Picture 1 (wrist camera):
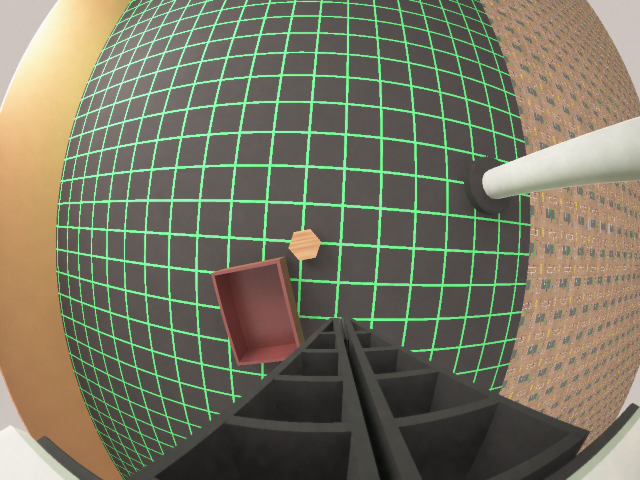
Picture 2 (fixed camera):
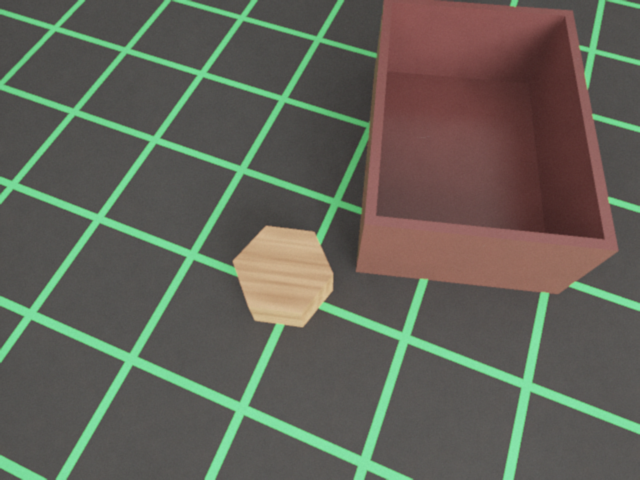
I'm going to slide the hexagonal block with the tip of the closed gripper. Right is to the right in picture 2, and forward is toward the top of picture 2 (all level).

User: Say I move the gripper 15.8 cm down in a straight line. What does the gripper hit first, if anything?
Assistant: Nothing
